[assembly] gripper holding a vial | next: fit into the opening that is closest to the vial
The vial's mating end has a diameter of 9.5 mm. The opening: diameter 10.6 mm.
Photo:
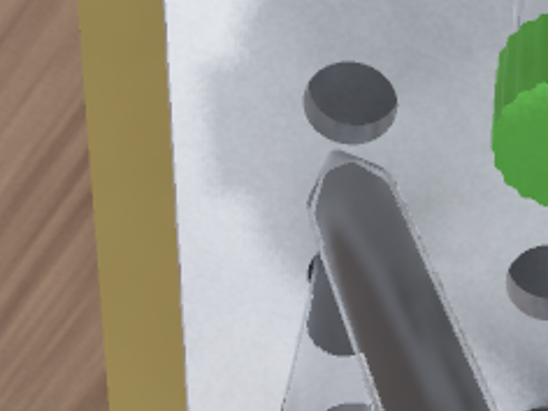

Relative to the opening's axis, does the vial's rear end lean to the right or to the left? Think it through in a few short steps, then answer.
Tip at (335, 159)
30 mm back along its center line: (405, 332)
If it were straight, that would be at (291, 342)
The difference has a component of 108.9 px to the right
At about 11.28 px/mm, that's 108.9 / 11.28 = 9.7 mm
Its rear end leans asin(9.7 / 30) = 19° that way, so its tip points to the left
So: Right

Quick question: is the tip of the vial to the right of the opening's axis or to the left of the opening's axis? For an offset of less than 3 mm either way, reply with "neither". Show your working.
Tip at (335, 159), opening at (350, 103)
Gap along the axis ≈ 10.2 mm
Pushed straight in, it lands at (347, 110)
Its miss has a component of 1.2 px to the left
Scale that way ≈ 9.0 px/mm
Offset = 1.2 / 9.0 = 0.1 mm
So: neither

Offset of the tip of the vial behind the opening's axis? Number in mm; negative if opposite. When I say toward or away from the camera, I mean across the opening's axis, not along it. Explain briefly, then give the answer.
Tip at (335, 159), opening at (350, 103)
Gap along the axis ≈ 10.2 mm
Pushed straight in, it lands at (347, 110)
Its miss has a component of 6.8 px away from the viewer
Scale that way ≈ 7.86 px/mm
Offset = 6.8 / 7.86 = 0.9 mm
So: +0.9

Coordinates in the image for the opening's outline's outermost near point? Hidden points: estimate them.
(360, 62)

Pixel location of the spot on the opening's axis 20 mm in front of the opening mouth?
(325, 204)

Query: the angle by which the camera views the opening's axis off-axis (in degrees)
31°

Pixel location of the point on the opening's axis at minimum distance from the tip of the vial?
(338, 152)
